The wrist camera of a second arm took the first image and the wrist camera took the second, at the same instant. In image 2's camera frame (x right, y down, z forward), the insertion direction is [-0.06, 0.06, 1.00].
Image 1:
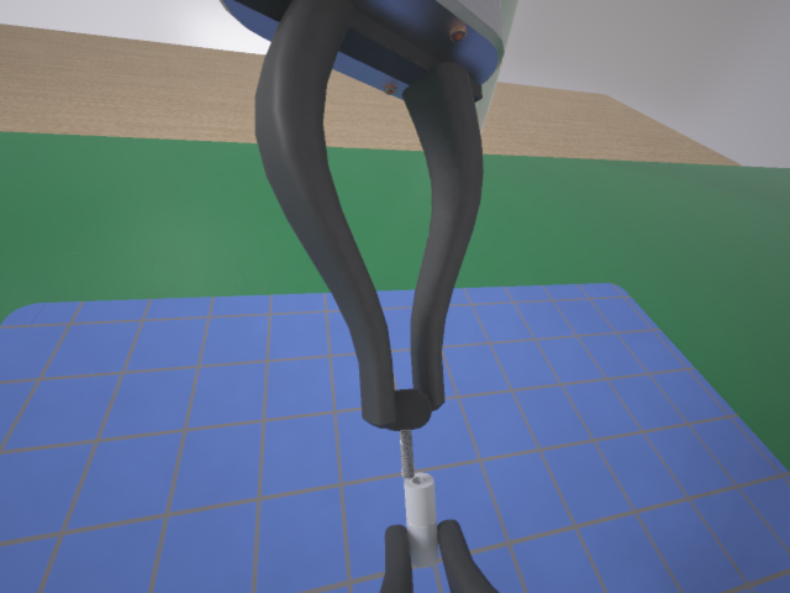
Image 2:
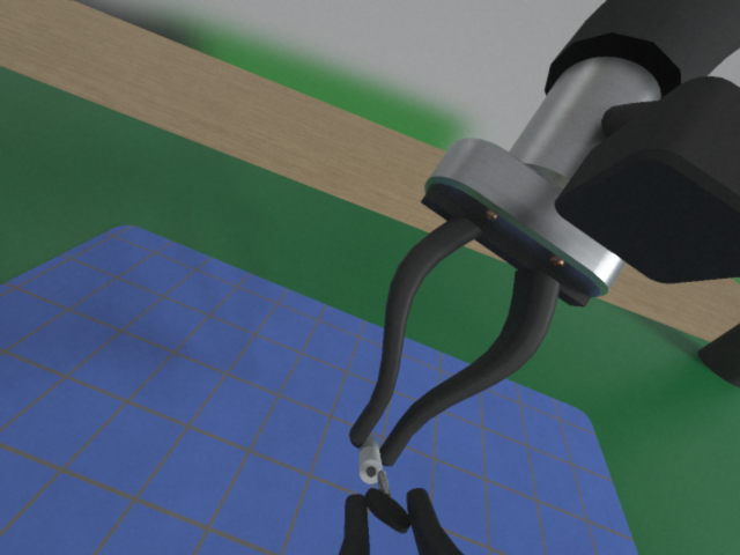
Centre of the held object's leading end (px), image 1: (408, 476)
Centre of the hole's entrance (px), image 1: (418, 480)
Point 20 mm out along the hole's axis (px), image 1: (414, 416)
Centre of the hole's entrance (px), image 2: (371, 471)
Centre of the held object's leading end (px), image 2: (381, 475)
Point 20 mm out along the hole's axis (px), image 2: (374, 503)
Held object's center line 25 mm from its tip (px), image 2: (389, 518)
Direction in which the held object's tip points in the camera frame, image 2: [-0.06, 0.06, 1.00]
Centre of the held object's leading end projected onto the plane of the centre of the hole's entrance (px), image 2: (381, 471)
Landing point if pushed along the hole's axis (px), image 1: (409, 485)
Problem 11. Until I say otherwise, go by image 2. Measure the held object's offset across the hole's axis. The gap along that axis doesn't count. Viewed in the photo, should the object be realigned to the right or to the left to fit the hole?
Left
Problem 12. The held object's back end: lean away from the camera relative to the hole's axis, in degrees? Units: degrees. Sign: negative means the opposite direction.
0
